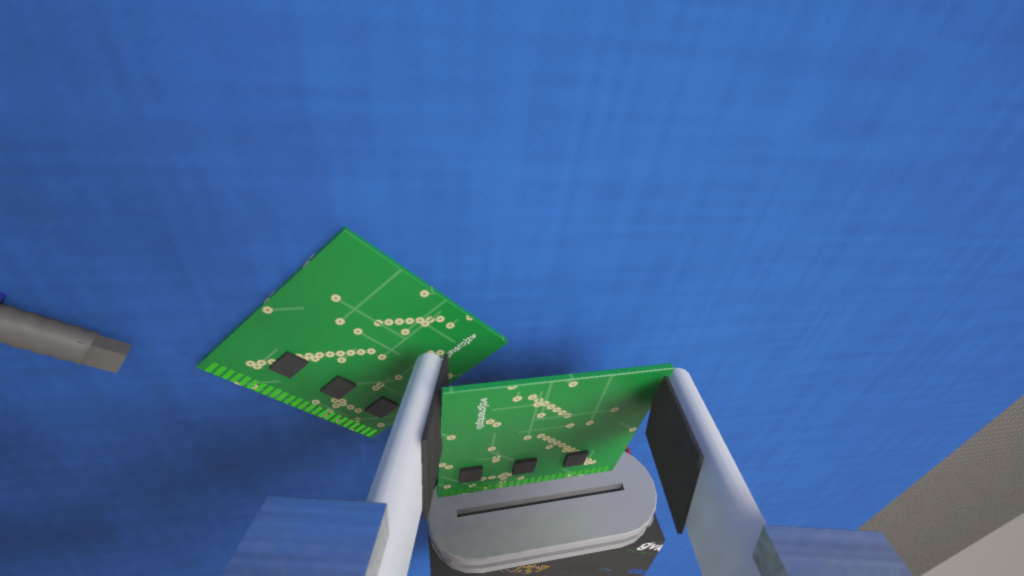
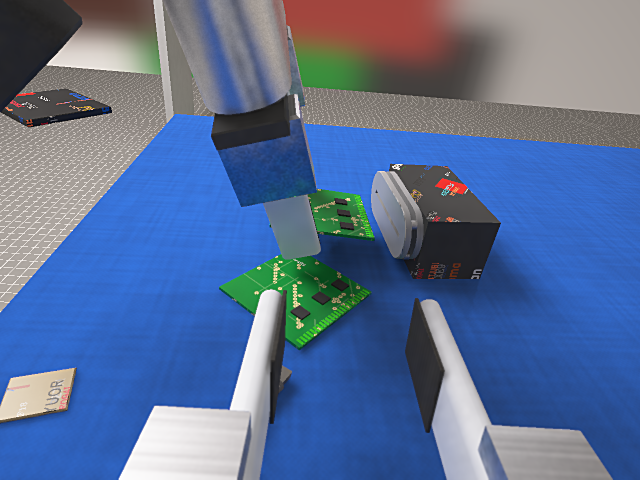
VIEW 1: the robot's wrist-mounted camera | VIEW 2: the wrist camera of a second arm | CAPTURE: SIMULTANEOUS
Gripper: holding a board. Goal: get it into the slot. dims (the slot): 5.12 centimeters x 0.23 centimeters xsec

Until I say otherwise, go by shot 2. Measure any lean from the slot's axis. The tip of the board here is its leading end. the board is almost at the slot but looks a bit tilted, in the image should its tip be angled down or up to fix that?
its tip should be angled up.

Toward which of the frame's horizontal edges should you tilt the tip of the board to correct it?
Toward the top edge

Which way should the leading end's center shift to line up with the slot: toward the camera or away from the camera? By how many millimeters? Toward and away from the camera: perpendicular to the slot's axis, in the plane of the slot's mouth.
away, 4.7 mm

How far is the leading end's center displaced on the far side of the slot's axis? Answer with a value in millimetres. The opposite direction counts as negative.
-4.7

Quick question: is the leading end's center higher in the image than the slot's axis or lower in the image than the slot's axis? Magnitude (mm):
lower, 2.7 mm

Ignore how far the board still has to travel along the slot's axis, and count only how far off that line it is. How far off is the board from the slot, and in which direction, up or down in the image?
2.7 mm down

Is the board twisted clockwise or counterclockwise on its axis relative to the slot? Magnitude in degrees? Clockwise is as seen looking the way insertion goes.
counterclockwise, 1.5°

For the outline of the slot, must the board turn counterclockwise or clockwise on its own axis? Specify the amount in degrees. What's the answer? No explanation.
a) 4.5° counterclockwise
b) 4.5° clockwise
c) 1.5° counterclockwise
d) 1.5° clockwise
d

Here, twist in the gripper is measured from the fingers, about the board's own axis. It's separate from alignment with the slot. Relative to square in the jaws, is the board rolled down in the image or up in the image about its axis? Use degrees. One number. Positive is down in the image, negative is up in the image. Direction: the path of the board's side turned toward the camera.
-14.1
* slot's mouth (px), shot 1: (542, 499)
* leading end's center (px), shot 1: (527, 481)
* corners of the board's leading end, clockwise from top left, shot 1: (439, 492), (608, 465), (610, 471), (439, 497)
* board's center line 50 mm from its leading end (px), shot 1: (562, 381)
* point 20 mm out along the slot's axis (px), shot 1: (549, 464)
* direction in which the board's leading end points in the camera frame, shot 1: [-0.13, 0.69, 0.71]
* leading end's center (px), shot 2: (366, 215)
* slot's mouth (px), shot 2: (386, 211)
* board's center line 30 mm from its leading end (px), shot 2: (312, 208)
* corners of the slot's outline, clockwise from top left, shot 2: (376, 189), (399, 234), (398, 237), (375, 192)
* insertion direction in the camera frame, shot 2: [0.99, 0.02, 0.14]
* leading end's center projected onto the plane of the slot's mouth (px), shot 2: (388, 216)
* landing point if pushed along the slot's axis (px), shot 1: (524, 502)

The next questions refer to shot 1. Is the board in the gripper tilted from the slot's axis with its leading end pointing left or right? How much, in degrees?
left, 5.1°

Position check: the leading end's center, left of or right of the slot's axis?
left

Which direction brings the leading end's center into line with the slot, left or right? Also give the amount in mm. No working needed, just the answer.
right, 5.1 mm

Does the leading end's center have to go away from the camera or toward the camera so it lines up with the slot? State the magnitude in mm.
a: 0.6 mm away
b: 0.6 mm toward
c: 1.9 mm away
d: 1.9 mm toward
c
